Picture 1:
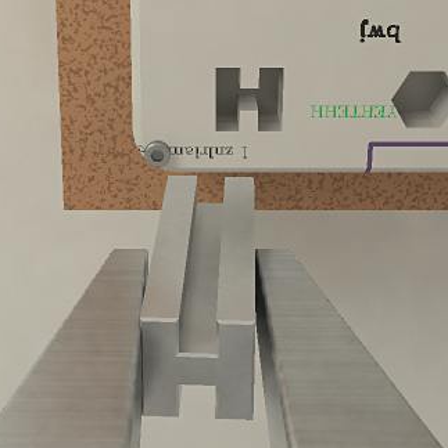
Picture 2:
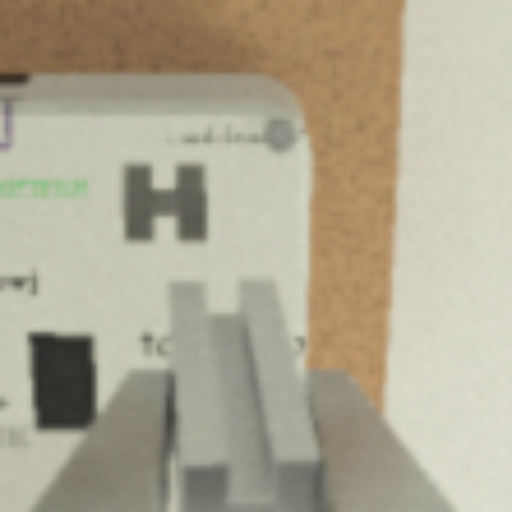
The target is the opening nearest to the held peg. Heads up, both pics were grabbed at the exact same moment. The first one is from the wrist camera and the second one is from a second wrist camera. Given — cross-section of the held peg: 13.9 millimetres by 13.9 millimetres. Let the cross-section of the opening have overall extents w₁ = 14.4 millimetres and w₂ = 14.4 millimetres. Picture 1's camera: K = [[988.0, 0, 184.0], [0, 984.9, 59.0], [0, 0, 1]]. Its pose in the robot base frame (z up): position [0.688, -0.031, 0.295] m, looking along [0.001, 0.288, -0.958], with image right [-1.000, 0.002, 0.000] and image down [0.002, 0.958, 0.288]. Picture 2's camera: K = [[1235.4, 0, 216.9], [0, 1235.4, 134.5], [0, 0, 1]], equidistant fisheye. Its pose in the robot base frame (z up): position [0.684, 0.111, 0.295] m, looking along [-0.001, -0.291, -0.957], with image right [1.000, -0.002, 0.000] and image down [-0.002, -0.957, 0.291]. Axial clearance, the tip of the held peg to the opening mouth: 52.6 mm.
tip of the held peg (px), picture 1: (210, 214)
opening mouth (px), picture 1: (249, 99)
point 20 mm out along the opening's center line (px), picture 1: (255, 133)
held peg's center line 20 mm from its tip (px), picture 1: (205, 274)
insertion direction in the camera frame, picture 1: [0.00, -0.29, 0.96]
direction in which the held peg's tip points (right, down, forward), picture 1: [0.06, -0.28, 0.96]
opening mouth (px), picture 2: (164, 202)
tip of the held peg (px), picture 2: (221, 327)
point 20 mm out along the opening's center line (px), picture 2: (159, 246)
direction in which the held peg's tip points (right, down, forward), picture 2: [-0.06, -0.30, 0.95]
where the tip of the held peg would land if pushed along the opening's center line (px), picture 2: (220, 193)
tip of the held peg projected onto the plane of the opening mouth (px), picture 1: (204, 107)

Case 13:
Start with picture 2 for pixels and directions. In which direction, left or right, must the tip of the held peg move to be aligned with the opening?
left

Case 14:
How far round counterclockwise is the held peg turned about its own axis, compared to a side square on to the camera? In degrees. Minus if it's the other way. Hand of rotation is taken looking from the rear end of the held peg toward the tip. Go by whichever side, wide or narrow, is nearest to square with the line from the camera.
-8

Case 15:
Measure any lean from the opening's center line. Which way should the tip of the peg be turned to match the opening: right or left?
Right

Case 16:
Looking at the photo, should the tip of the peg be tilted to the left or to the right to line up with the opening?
To the right.

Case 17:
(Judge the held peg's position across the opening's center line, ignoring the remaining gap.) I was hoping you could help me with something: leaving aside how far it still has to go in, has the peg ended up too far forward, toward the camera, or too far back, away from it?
forward

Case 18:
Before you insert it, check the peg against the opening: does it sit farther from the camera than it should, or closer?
Closer
